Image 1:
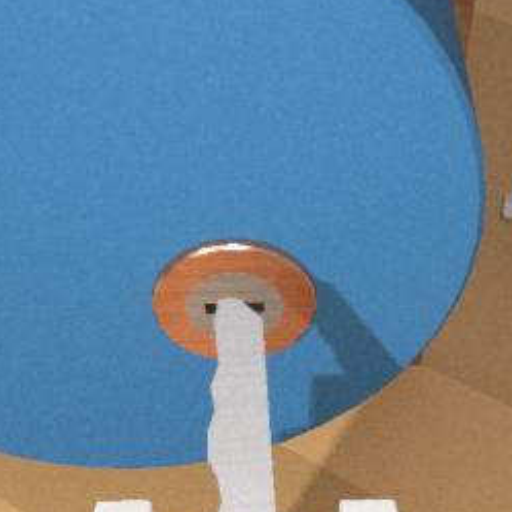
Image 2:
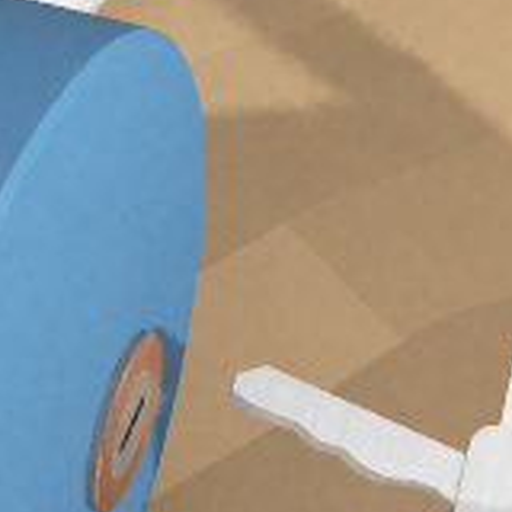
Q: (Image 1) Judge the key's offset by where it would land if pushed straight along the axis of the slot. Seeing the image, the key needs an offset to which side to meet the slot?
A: The right
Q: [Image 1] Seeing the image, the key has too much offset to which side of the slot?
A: The left
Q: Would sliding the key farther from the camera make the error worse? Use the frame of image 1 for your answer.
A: No
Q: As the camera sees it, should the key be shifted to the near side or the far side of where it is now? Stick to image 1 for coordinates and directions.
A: the far side
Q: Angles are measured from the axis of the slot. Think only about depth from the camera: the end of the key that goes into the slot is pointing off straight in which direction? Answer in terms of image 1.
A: Toward the camera
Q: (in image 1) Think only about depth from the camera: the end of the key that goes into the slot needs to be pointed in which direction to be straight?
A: Away from the camera
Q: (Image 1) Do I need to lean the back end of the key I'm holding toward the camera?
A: Yes.
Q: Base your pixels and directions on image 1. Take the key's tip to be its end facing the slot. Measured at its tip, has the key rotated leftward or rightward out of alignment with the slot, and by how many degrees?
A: Leftward, 3.3°
